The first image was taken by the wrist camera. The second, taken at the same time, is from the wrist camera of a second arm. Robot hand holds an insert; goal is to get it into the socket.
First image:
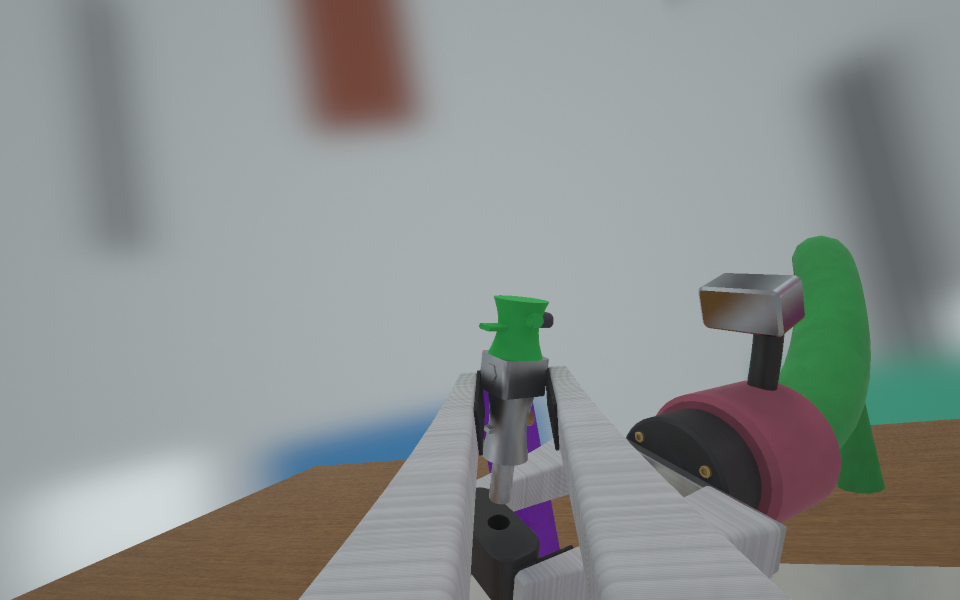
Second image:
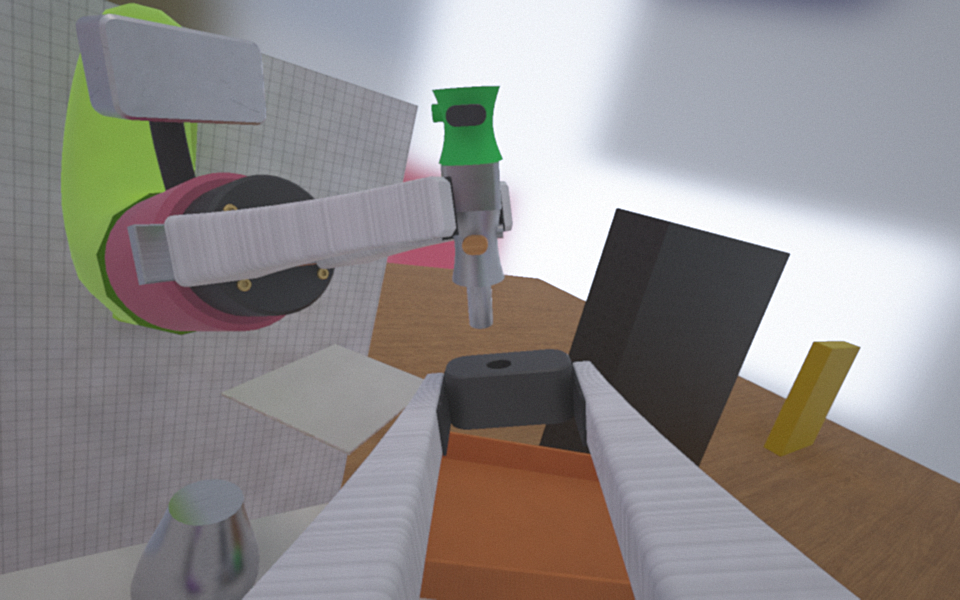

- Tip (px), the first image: (499, 498)
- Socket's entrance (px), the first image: (498, 521)
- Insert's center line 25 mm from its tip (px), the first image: (507, 424)
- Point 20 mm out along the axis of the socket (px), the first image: (498, 468)
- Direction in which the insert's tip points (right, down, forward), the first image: [-0.10, 0.99, 0.10]
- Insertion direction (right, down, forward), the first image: [0.01, 0.98, 0.22]
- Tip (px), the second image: (481, 323)
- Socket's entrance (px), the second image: (499, 363)
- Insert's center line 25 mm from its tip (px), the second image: (476, 243)
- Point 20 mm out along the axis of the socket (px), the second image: (493, 300)
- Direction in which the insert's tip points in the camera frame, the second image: [0.06, 0.92, 0.38]
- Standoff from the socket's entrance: 12 mm
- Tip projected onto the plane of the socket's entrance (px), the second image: (485, 362)
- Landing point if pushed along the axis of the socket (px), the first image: (499, 531)
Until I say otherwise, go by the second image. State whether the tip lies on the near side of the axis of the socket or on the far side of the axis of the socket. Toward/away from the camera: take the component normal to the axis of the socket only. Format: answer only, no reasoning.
Far side
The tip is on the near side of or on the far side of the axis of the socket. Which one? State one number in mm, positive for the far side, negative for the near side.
3
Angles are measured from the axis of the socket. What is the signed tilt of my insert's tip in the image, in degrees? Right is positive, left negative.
-2.1°
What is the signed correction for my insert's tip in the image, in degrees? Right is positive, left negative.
2.1°
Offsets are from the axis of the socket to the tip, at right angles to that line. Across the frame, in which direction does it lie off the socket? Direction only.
left
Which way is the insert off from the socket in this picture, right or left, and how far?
Left, 4 mm
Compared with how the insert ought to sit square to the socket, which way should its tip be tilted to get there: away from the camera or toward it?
Toward it
